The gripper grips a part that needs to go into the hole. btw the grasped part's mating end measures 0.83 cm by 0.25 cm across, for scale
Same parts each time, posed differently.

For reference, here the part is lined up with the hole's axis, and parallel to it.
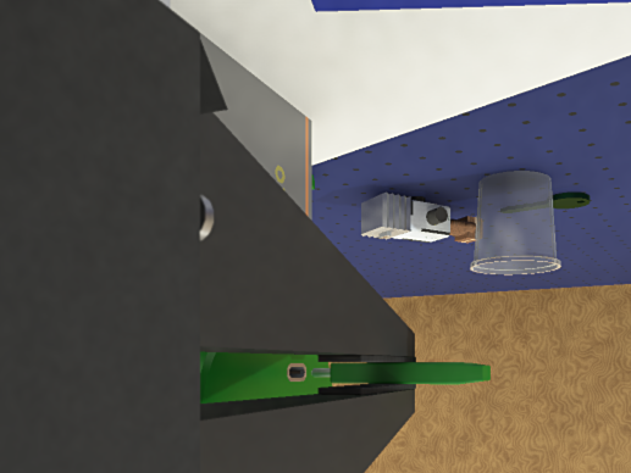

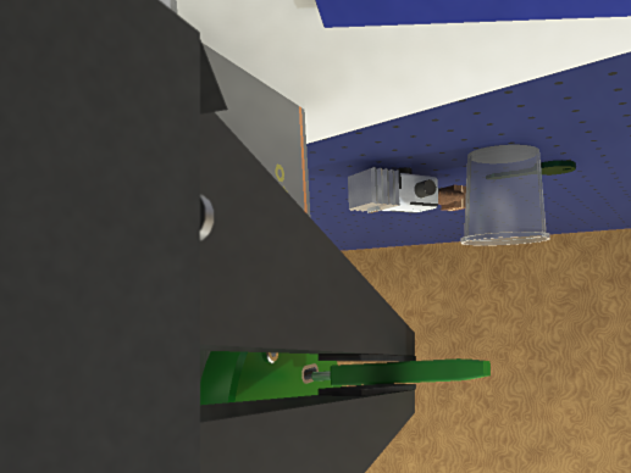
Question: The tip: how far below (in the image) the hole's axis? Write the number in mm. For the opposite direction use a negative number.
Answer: 0.9

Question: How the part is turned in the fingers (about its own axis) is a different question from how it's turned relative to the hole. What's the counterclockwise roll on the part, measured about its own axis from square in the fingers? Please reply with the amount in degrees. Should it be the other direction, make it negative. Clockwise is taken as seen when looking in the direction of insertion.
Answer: 0

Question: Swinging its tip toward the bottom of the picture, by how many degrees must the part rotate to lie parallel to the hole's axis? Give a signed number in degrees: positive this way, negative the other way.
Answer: -2

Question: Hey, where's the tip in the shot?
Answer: (317, 376)

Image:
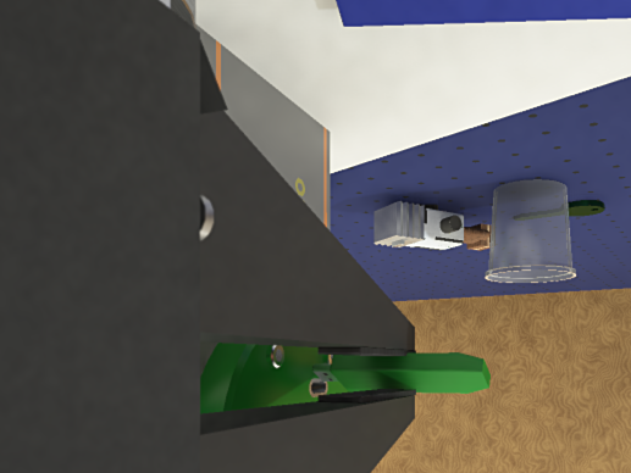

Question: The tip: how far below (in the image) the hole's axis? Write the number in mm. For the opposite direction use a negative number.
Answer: -4.2

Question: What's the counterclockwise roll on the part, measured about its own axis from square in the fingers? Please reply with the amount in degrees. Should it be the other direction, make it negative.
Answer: -27

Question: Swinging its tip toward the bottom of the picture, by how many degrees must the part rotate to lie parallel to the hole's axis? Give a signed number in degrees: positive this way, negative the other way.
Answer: 0

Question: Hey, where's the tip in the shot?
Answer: (318, 372)

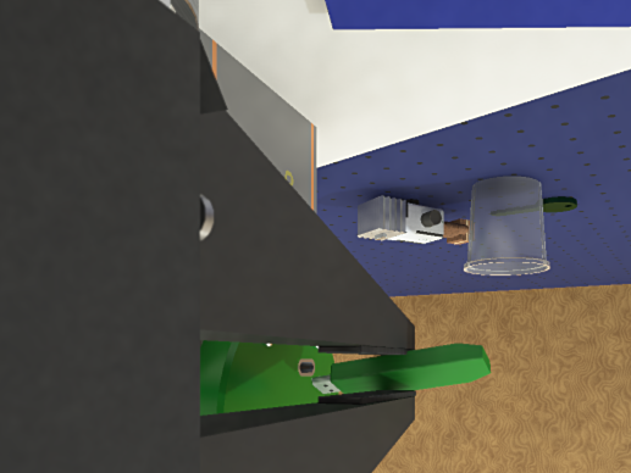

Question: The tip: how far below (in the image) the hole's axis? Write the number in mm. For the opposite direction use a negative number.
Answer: 5.3

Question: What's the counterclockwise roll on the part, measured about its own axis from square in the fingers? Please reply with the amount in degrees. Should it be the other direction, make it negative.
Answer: -25

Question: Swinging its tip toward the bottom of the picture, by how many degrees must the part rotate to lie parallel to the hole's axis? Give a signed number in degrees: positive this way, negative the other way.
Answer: -9

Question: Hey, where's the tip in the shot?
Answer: (318, 385)

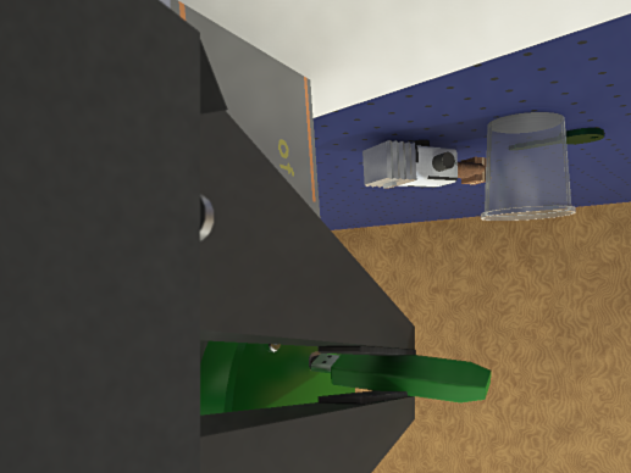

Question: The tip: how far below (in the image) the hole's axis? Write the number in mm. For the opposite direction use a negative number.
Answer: 0.4

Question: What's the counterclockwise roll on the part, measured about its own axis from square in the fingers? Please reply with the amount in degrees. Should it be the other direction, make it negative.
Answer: 26

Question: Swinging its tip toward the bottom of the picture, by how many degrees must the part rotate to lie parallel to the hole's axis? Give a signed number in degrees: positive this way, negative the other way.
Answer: 7

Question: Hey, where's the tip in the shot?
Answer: (316, 361)

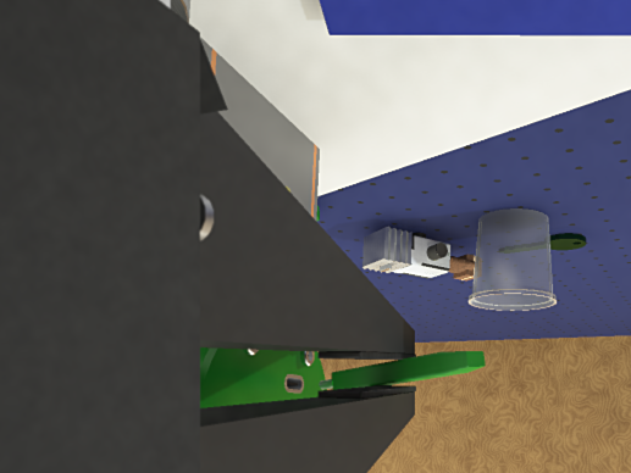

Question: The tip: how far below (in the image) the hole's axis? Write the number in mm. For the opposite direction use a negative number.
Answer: 0.1

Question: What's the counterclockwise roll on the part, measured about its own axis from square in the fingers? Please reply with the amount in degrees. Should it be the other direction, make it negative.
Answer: 1

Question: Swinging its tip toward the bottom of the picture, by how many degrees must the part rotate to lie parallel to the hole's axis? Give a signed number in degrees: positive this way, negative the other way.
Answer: -8

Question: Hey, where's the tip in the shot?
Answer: (327, 384)

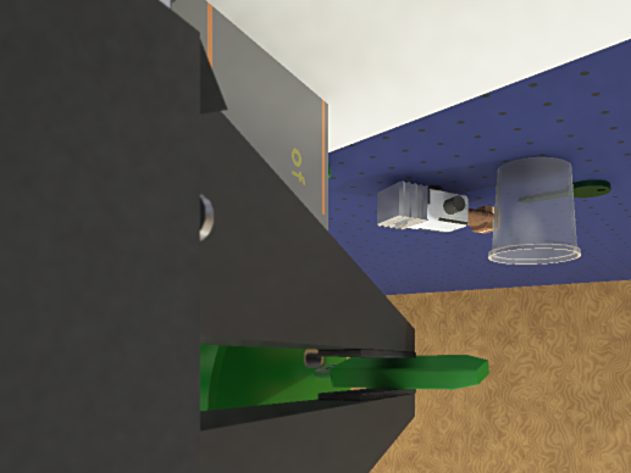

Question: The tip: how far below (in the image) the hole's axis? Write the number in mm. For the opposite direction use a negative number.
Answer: 3.6

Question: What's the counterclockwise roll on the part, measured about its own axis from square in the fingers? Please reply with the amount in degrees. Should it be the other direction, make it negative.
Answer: 16

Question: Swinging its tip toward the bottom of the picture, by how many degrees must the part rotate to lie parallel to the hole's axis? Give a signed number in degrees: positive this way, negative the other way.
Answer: 0

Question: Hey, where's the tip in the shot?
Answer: (321, 370)

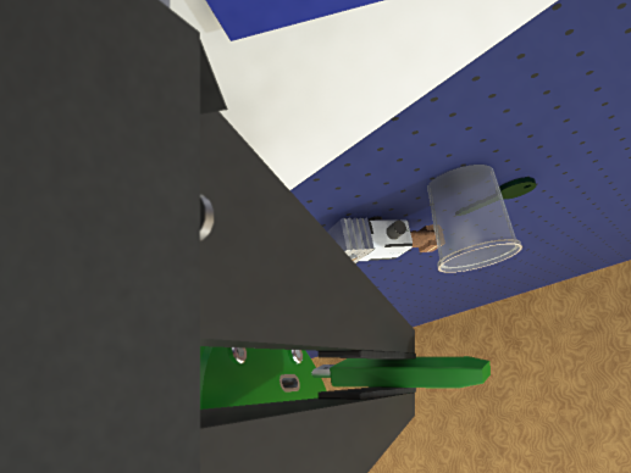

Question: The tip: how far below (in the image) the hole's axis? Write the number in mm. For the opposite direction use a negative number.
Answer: -1.1

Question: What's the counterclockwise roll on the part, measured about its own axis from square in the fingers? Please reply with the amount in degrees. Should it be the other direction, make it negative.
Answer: 13

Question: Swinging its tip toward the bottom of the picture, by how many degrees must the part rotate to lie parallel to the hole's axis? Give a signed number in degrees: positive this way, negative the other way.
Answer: 14

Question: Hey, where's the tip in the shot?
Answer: (318, 371)
